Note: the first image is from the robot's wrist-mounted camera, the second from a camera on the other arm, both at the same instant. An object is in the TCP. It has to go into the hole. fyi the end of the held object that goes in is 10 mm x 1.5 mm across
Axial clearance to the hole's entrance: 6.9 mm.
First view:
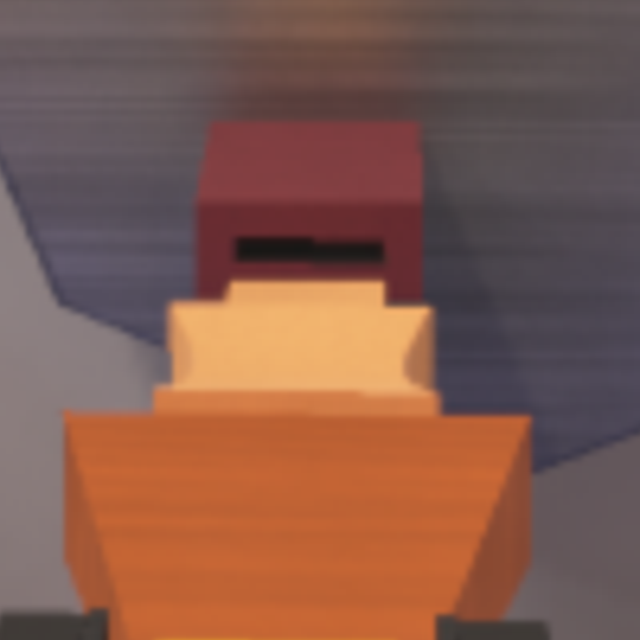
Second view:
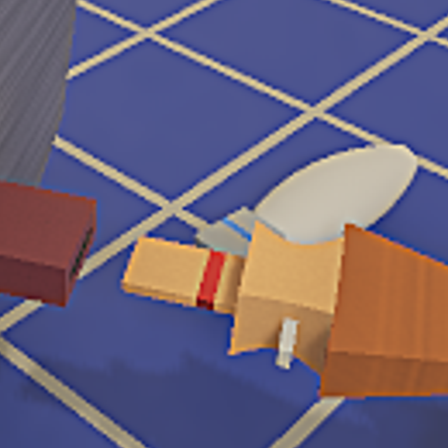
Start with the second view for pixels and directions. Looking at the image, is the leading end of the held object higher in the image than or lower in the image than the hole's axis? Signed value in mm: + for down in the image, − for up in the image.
0.0
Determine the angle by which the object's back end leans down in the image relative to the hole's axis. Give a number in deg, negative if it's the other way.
0
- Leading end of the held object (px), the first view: (307, 291)
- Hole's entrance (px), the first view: (309, 251)
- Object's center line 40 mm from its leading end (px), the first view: (288, 614)
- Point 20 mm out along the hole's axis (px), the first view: (302, 378)
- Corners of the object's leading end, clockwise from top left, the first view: (234, 280), (380, 281), (380, 303), (234, 301)
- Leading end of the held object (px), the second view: (130, 262)
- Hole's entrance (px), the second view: (81, 252)
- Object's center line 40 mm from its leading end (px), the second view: (437, 327)
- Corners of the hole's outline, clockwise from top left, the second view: (91, 224), (91, 234), (71, 281), (71, 271)
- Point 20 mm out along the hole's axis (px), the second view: (226, 282)
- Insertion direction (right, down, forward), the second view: [-0.95, -0.18, 0.25]
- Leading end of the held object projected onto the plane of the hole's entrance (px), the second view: (81, 252)
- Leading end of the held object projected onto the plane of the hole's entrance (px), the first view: (309, 251)
